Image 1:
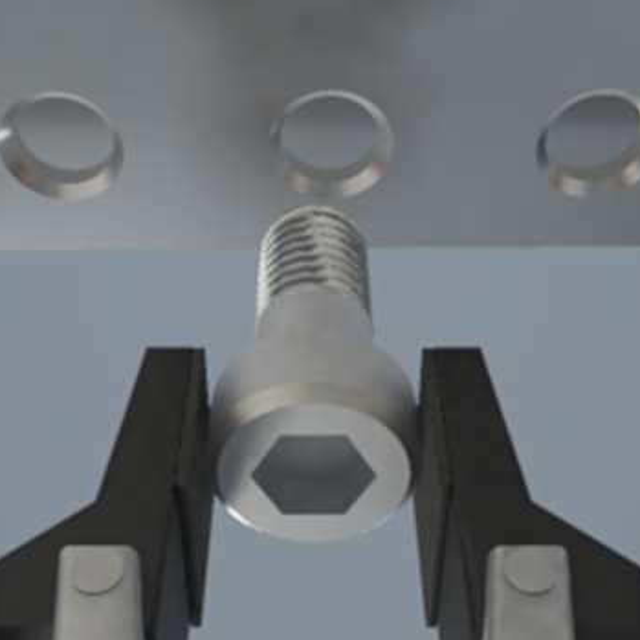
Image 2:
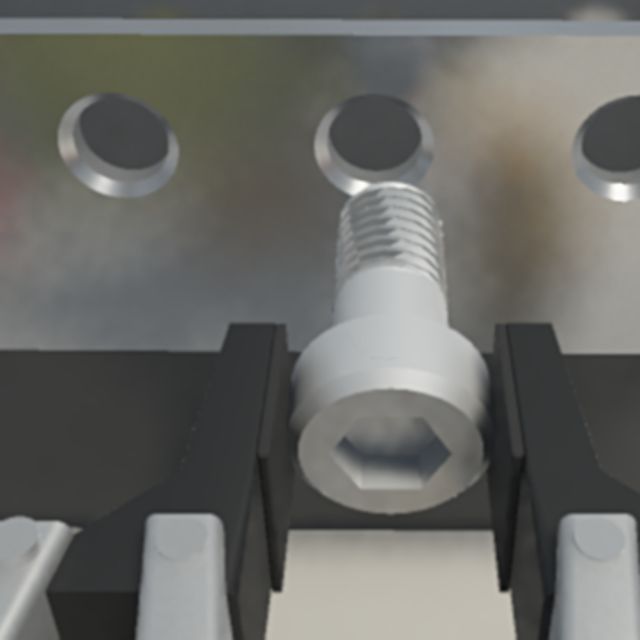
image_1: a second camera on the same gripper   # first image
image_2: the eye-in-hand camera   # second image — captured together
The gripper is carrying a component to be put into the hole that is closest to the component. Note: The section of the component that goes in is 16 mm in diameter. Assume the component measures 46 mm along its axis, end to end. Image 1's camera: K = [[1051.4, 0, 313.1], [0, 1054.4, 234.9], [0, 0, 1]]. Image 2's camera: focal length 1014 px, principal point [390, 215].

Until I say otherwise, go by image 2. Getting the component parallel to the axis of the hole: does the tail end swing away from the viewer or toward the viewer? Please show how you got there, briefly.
If it were straight, the component would be seen about 33° from end-on
It's seen about 36° from end-on
Its tail end leans 36 - 33 = 3° away from the viewer, so its tip points toward the viewer
Final answer: toward
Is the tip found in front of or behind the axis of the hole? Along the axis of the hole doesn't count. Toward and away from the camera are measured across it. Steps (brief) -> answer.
Image 2: tip at [390, 222], hole at [374, 148]
Image 1: tip at [314, 248], hole at [330, 146]
Let g be the gap along the axis, d the offset away from image 2's camera, and s the offset to the right in image 2
s ≈ 3.0 mm
In image 2 it looks 11.2 mm out along the axis: 0.48 g + 0.88 d - 0.02 s = 11.2
In image 1 it looks 14.9 mm out along the axis: 0.52 g - 0.85 d - 0.07 s = 14.9
Solving: g = 26.4 mm, d = -1.6 mm
Final answer: in front
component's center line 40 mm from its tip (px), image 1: [313, 437]
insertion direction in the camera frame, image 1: [-0.01, -0.59, 0.81]
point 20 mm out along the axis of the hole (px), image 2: [371, 208]
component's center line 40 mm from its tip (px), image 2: [390, 414]
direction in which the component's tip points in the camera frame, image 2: [0.00, -0.58, 0.81]
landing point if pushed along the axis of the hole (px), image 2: [391, 140]
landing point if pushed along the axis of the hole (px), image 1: [312, 154]
